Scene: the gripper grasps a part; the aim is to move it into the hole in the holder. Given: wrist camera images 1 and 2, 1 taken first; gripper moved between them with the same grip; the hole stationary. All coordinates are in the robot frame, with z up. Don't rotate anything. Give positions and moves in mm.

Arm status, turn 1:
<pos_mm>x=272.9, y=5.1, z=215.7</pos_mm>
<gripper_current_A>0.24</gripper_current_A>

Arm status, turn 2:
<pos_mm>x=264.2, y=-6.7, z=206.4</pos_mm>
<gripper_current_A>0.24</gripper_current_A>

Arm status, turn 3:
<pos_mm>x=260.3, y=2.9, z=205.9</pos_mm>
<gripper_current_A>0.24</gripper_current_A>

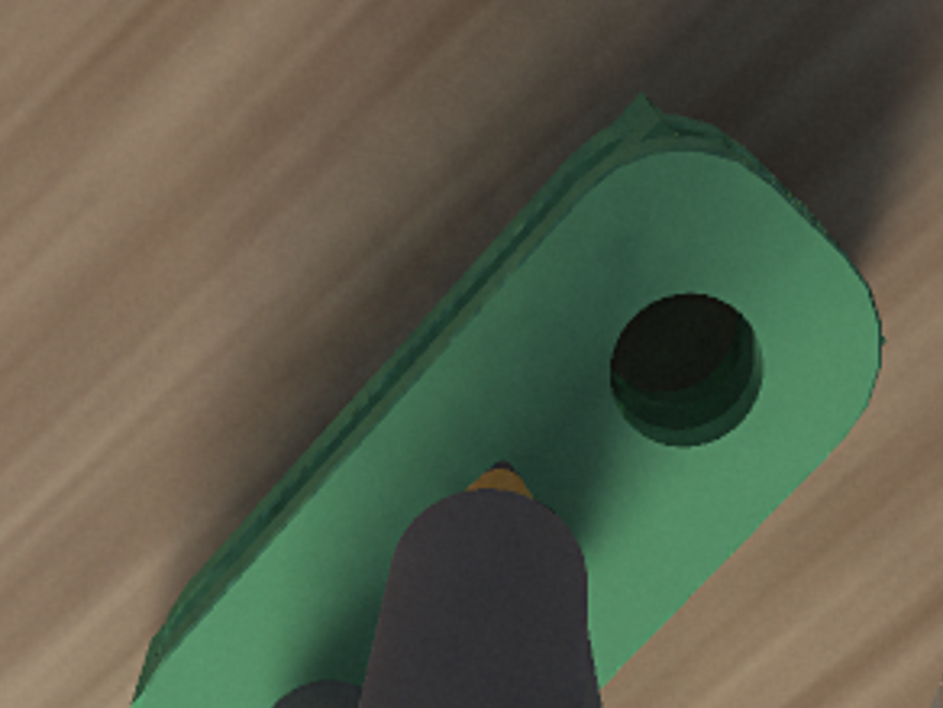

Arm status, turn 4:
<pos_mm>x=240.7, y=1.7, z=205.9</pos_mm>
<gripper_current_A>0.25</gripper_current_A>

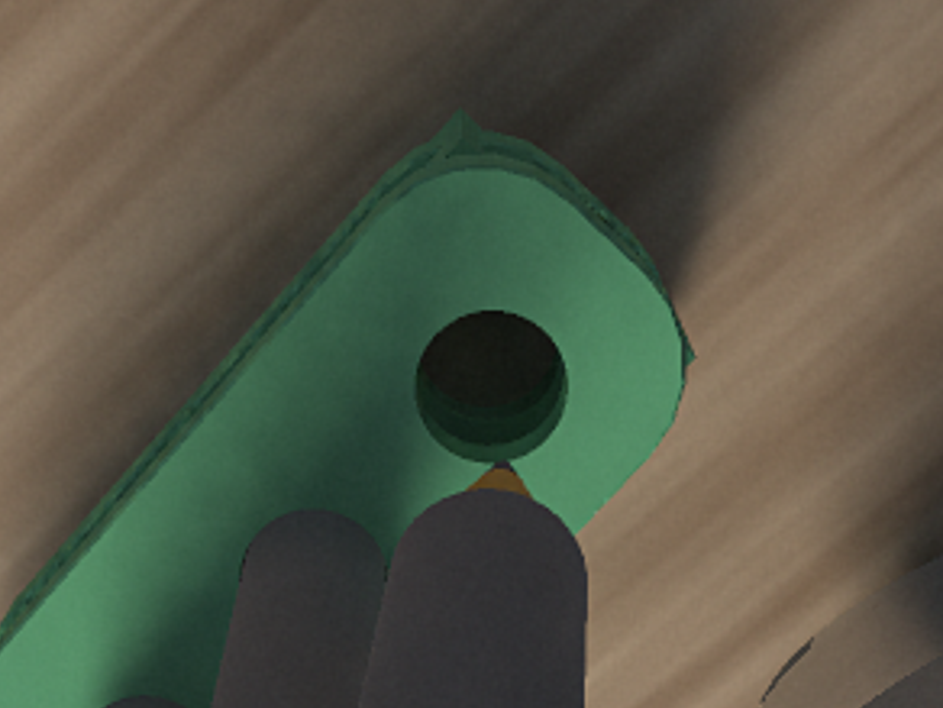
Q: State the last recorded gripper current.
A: 0.25 A
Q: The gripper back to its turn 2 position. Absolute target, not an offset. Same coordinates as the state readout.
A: x=264.2, y=-6.7, z=206.4
